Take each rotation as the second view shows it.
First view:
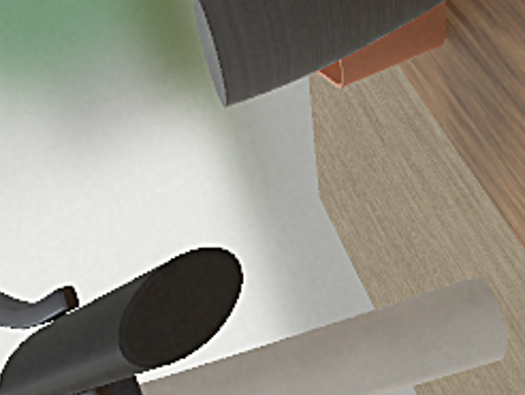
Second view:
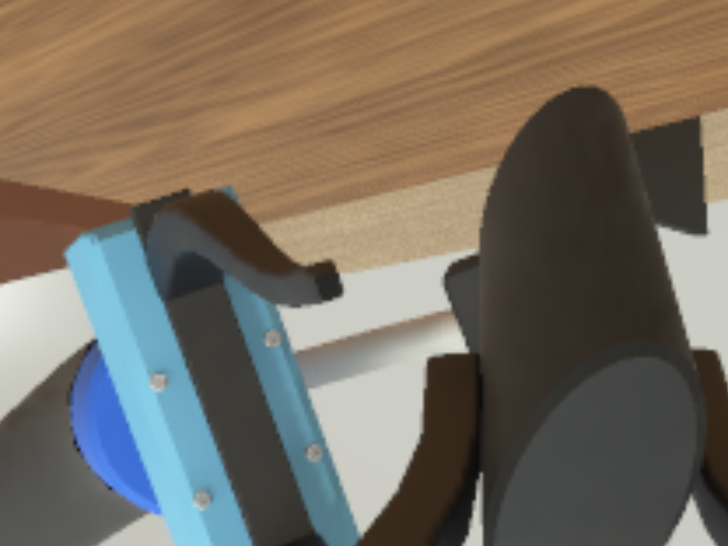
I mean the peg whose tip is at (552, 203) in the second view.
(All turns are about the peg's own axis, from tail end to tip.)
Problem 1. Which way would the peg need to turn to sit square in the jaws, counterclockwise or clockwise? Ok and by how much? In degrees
Counterclockwise, 18.3°
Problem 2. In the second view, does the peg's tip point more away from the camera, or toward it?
Away
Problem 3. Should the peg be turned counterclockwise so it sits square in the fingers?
Yes
